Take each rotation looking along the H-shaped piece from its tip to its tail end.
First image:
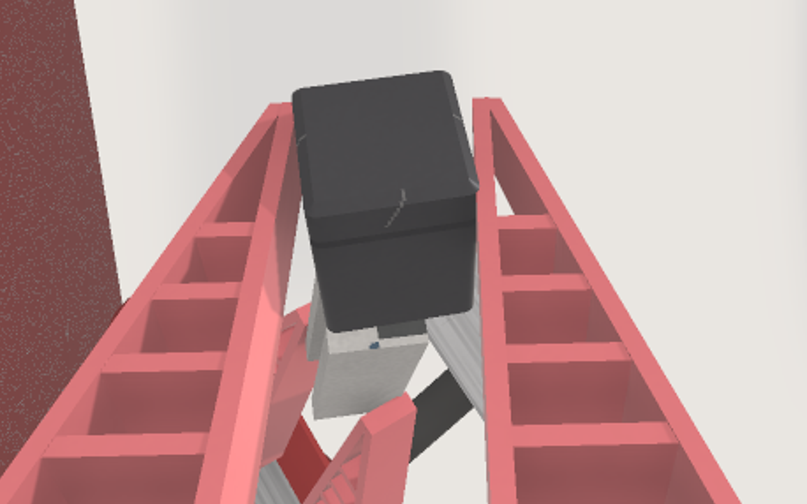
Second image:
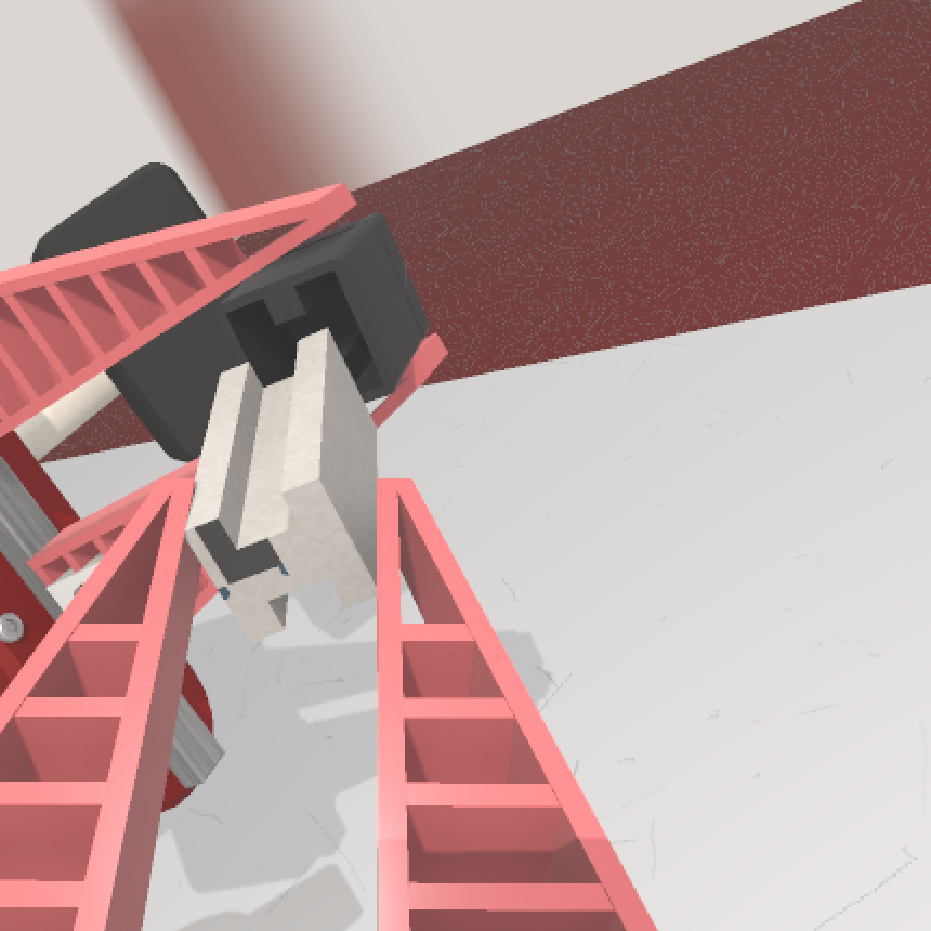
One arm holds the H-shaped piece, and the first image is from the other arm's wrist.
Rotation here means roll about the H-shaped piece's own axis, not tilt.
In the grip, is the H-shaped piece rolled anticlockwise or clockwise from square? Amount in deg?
Clockwise, 23.5°
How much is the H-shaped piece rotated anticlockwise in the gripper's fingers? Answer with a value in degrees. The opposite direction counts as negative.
-23.5
